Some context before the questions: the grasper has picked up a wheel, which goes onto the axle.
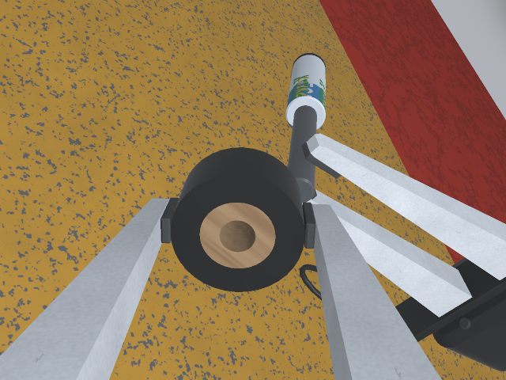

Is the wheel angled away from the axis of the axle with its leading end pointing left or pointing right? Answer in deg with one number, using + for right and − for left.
-4

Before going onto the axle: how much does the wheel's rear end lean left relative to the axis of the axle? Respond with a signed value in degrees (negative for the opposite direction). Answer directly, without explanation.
-4

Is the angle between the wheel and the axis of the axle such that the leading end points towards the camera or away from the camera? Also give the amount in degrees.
6° away

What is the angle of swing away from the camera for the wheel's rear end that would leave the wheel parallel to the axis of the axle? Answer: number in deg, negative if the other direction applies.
6

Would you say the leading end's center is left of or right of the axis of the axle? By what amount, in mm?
16.2 mm left

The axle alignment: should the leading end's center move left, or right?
right
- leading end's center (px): [241, 202]
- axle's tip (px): [299, 191]
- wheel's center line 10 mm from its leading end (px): [239, 219]
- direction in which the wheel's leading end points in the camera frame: [0.03, -0.42, 0.90]
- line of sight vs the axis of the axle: 31°
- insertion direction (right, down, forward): [0.11, -0.51, 0.85]
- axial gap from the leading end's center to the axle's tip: 9.5 mm
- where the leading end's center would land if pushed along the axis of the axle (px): [245, 185]
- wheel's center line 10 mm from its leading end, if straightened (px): [236, 222]
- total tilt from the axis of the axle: 7°
